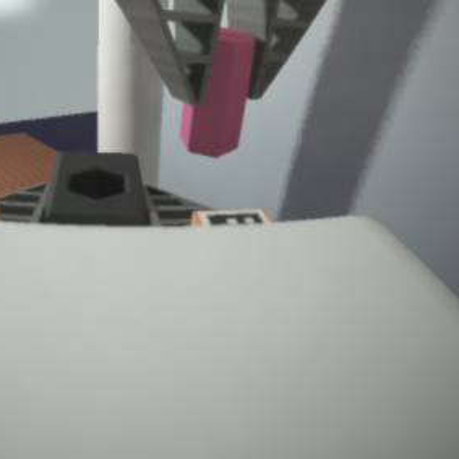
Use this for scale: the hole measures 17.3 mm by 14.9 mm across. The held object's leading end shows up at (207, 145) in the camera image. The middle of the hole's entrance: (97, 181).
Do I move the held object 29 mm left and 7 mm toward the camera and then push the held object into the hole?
No. Tilt the held object's back end 3 degrees away from the camera, pivoting on its tip. Twist it 5 degrees clockwise, as seen from its back end. Then make that move, and push it straight in.
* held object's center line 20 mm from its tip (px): (217, 74)
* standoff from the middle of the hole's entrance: 10 mm
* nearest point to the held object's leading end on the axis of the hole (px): (98, 148)
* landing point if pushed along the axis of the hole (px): (203, 177)
